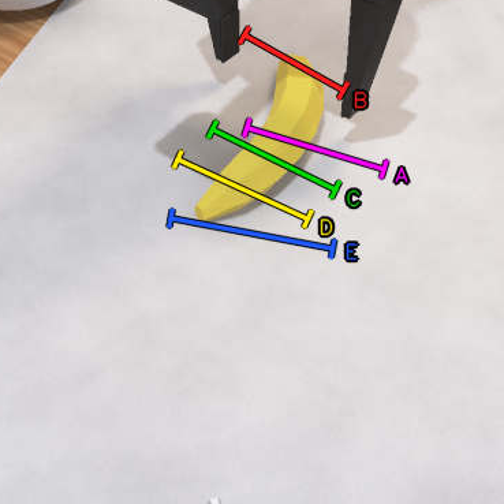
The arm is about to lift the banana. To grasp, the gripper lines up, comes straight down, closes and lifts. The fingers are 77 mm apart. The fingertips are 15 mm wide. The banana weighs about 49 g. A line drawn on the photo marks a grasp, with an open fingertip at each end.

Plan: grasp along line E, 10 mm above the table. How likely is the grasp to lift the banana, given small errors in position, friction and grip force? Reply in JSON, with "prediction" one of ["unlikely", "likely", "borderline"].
{"prediction": "unlikely"}
